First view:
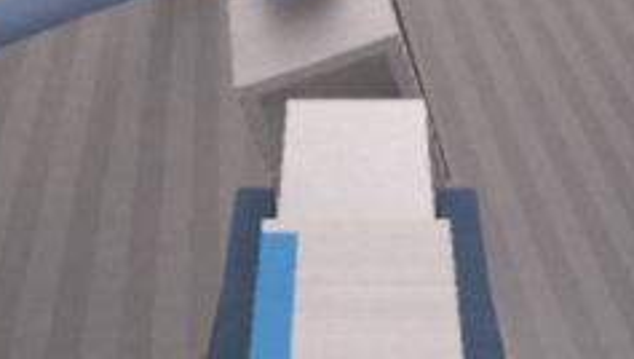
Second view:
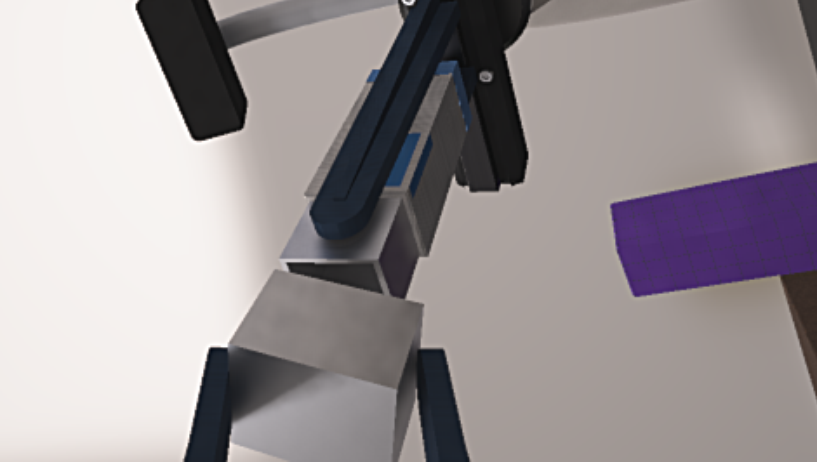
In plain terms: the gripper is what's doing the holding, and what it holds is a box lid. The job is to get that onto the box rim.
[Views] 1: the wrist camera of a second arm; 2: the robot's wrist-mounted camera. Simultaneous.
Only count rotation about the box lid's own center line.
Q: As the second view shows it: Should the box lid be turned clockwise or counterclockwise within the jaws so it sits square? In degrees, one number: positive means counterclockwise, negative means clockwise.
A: 1
